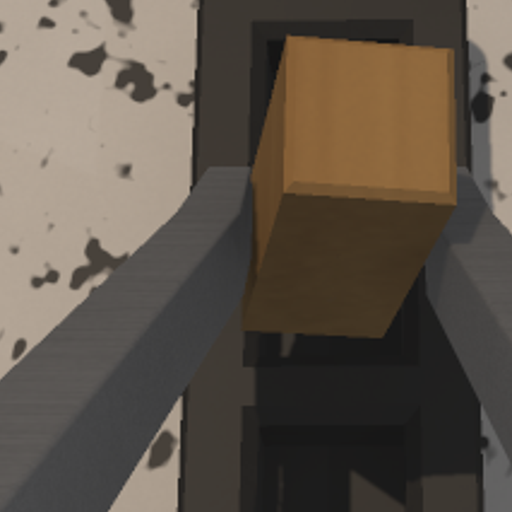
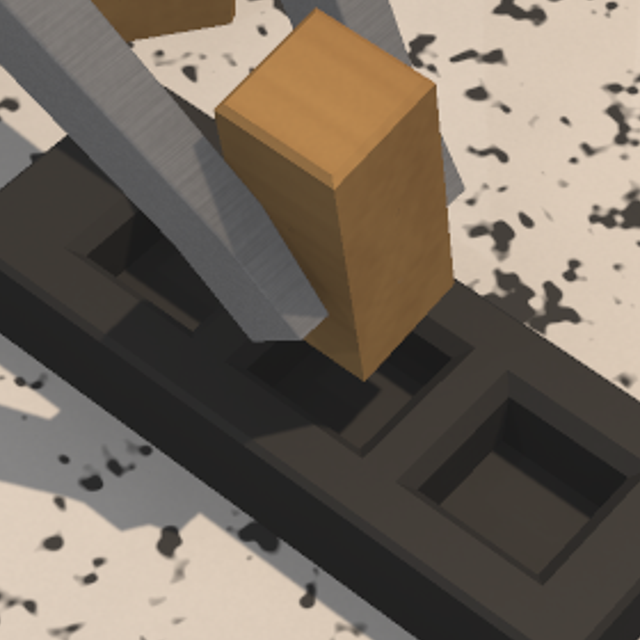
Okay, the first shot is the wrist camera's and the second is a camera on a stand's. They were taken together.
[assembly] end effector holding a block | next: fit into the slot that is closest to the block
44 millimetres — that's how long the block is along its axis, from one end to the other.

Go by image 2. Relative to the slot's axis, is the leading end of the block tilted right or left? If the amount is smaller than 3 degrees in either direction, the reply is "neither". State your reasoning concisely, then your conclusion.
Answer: Leading end at [356, 299]
30 mm back along its center line: [335, 164]
If it were straight, that would be at [367, 137]
The difference has a component of 30.0 px left
At about 8.83 px/mm, that's 30.0 / 8.83 = 3.4 mm
Its top leans asin(3.4 / 30) = 7° that way, so its leading end points right
Answer: right

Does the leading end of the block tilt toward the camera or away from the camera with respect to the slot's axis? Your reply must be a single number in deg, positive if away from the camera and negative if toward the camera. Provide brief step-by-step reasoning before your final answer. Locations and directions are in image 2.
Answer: Leading end at [356, 299]
30 mm back along its center line: [335, 164]
If it were straight, that would be at [367, 137]
The difference has a component of 25.9 px toward the camera
At about 6.68 px/mm, that's 25.9 / 6.68 = 3.9 mm
Its top leans asin(3.9 / 30) = 7° that way, so its leading end points away from the camera
Answer: 7

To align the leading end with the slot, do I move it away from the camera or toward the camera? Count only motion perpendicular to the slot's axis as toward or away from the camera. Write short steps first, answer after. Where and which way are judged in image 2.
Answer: Image 2: leading end at [356, 299], slot at [350, 354]
Image 1: leading end at [312, 269], slot at [331, 282]
Let g be the gap along the axis, d the offset away from image 2's camera, and s the offset to the right in image 2
s ≈ 0.2 mm
In image 2 it looks 6.8 mm out along the axis: 0.6 g + 0.8 d = 6.8
In image 1 it looks 1.8 mm out along the axis: 0.36 g - 0.5 d + 0.79 s = 1.8
Solving: g = 8.0 mm, d = 2.5 mm
Answer: toward
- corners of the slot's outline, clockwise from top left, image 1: [261, 217], [402, 216], [404, 350], [258, 351]
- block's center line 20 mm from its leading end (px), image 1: [336, 208]
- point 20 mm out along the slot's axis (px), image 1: [327, 221]
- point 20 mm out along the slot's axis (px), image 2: [357, 253]
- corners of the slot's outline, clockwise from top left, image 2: [246, 359], [340, 272], [453, 349], [360, 440]
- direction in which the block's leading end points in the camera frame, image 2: [0.08, 0.52, 0.85]
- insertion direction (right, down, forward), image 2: [-0.04, 0.62, 0.78]
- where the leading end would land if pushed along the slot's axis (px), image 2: [353, 338]
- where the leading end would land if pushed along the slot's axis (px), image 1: [314, 292]

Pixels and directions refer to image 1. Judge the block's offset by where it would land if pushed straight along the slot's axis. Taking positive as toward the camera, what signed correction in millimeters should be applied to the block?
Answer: -1.1 mm

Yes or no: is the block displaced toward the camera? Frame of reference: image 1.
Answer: Yes
